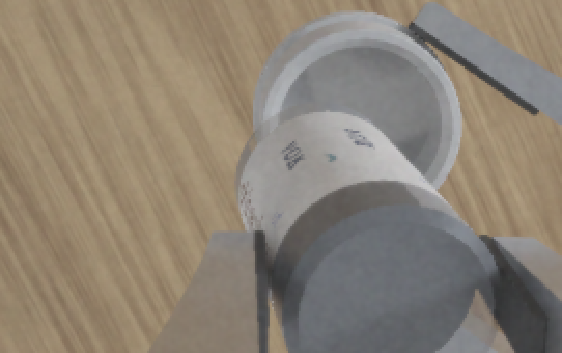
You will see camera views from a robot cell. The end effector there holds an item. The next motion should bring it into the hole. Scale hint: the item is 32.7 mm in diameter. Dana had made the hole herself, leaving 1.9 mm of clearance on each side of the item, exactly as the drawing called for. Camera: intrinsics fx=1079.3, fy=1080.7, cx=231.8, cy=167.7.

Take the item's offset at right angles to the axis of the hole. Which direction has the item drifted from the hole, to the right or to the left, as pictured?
It has drifted to the left.
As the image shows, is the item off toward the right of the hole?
No
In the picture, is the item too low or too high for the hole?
It's too low in the picture.
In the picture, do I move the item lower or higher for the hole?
Move it higher in the picture.
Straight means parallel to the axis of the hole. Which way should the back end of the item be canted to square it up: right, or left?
It should be canted left.
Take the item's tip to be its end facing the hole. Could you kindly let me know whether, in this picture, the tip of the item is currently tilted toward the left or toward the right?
The tip is tilted toward the left.
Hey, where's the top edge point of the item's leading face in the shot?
[315, 109]
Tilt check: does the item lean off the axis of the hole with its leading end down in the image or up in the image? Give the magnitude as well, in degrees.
2 degrees up
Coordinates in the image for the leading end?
[313, 178]
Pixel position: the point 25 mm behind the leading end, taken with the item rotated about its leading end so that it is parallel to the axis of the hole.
[322, 213]
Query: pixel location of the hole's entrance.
[360, 130]
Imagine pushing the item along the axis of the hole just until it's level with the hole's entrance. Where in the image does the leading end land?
[307, 154]
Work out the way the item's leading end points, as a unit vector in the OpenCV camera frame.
[-0.10, -0.28, 0.95]
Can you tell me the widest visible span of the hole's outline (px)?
166
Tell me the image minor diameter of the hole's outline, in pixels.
160
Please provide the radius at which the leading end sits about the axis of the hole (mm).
13
